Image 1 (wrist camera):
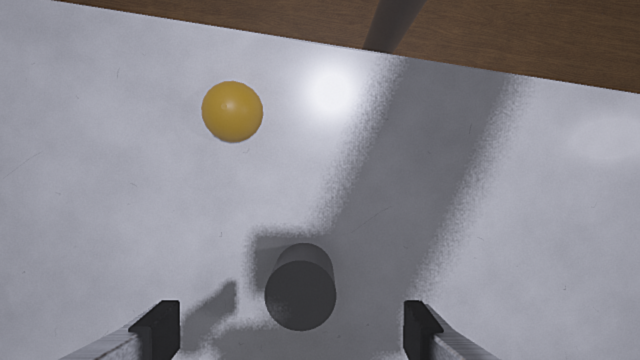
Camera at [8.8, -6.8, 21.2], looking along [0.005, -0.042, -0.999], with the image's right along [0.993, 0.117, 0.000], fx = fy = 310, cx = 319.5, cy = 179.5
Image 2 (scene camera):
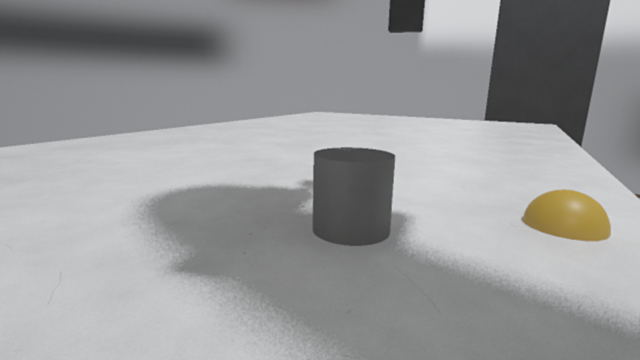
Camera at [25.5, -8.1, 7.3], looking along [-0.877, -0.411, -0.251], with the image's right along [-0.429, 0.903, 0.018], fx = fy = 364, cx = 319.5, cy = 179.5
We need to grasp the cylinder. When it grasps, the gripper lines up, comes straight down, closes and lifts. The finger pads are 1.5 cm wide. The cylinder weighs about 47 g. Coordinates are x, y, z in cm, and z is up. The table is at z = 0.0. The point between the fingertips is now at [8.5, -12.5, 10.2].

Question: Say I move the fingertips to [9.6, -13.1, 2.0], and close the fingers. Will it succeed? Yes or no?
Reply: Yes
